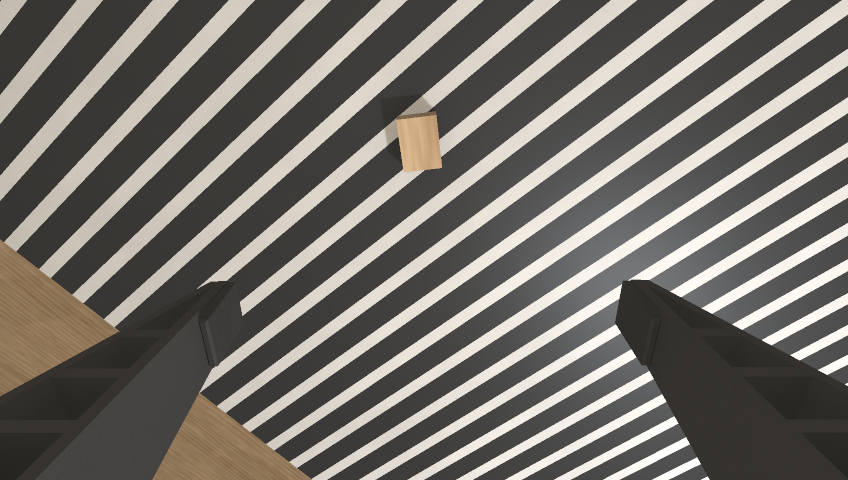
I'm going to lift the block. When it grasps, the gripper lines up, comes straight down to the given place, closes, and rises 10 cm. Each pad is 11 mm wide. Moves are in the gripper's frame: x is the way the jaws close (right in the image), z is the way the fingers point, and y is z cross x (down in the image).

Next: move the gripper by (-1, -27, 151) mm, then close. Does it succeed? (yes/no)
no

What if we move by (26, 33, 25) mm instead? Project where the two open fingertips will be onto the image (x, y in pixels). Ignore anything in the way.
(373, 350) and (655, 349)

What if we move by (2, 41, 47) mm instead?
(312, 330) and (555, 330)
